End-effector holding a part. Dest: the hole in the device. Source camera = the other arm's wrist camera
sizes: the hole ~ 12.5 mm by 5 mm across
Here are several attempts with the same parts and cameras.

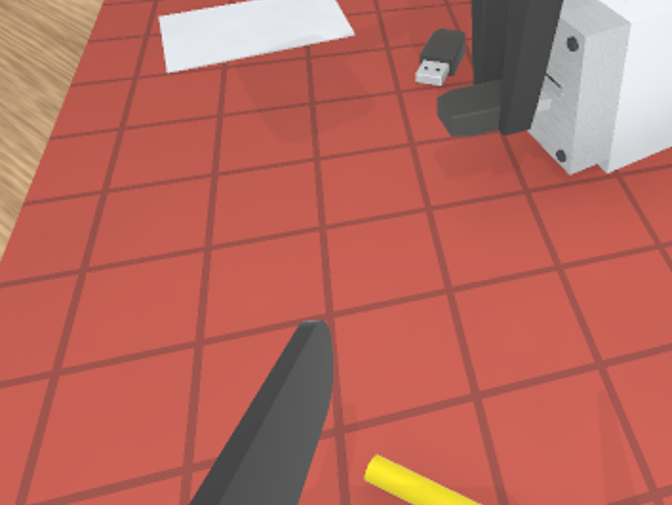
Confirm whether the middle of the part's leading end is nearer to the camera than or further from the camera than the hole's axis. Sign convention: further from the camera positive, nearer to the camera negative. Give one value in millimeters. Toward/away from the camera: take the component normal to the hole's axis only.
+3
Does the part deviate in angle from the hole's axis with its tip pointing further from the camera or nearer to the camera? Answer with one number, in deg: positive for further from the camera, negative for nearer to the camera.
-1
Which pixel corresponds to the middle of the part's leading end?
[543, 94]

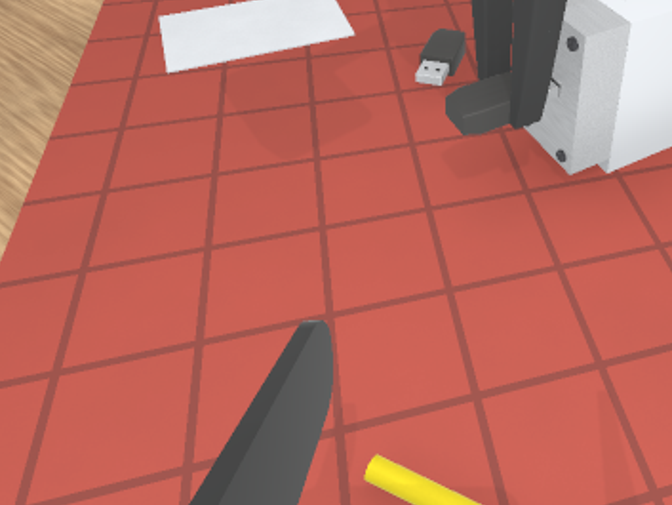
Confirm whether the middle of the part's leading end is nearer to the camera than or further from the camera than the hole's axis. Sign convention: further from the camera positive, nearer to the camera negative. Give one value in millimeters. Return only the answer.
0
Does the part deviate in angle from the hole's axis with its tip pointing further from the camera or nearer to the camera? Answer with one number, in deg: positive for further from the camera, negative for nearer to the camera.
0
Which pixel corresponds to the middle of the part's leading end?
[548, 83]

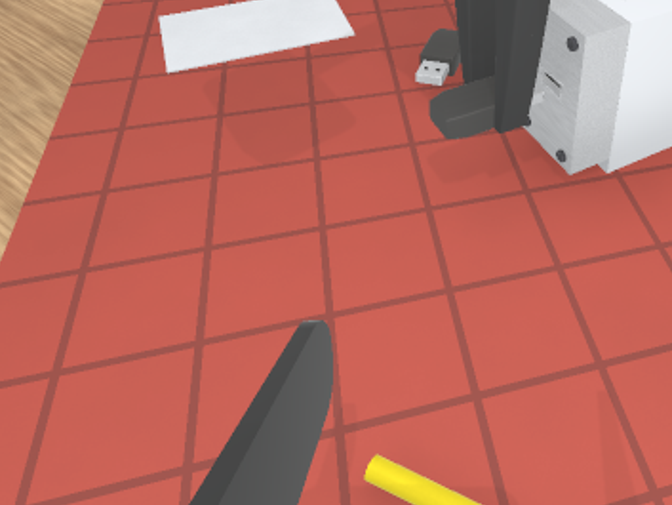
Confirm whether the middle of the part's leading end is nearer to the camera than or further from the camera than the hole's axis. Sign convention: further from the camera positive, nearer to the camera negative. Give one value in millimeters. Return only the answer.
0
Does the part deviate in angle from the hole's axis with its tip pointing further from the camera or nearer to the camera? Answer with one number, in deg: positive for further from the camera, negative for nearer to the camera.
0
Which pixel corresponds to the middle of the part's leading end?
[535, 87]

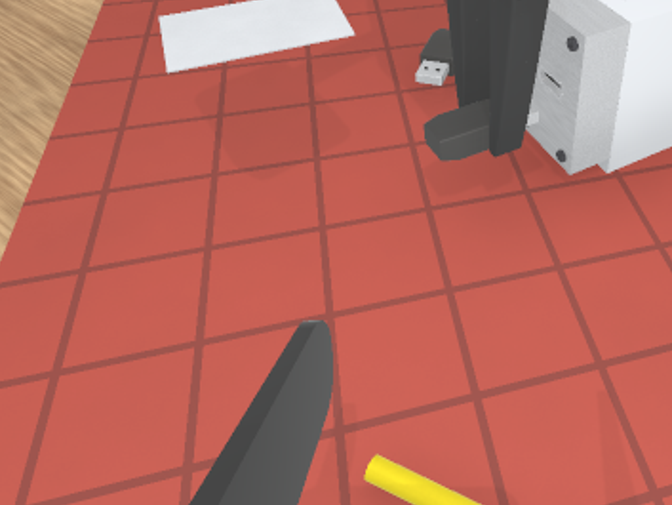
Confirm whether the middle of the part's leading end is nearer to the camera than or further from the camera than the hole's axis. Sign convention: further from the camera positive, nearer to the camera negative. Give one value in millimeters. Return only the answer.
+3
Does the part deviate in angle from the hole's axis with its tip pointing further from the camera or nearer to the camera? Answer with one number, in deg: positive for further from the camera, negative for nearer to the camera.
0
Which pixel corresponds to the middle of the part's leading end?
[530, 109]

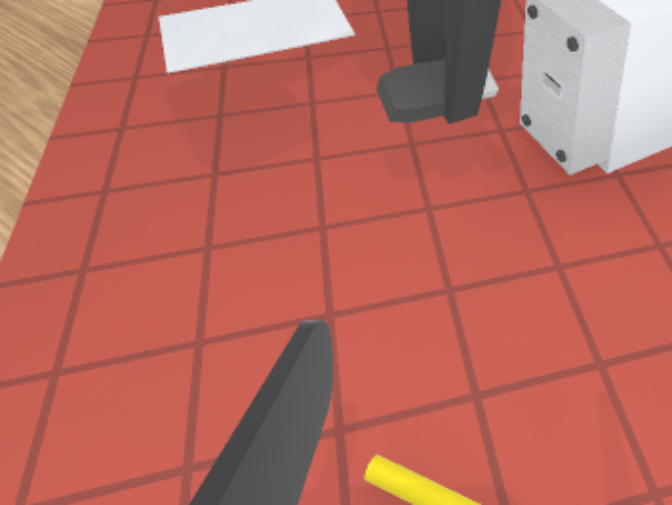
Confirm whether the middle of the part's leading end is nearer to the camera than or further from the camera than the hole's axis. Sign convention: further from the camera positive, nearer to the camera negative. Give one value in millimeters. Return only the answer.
-1
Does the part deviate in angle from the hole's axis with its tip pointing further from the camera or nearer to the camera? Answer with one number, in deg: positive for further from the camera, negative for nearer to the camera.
+5
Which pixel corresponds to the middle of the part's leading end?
[490, 78]

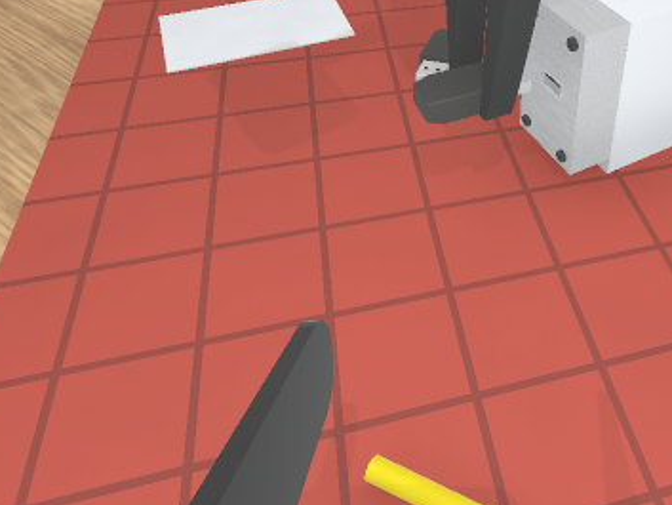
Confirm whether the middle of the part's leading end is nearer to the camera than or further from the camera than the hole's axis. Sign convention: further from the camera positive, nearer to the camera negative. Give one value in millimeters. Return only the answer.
-2
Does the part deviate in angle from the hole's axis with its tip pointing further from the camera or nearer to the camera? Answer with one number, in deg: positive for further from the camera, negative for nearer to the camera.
-3
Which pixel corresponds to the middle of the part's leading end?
[523, 76]
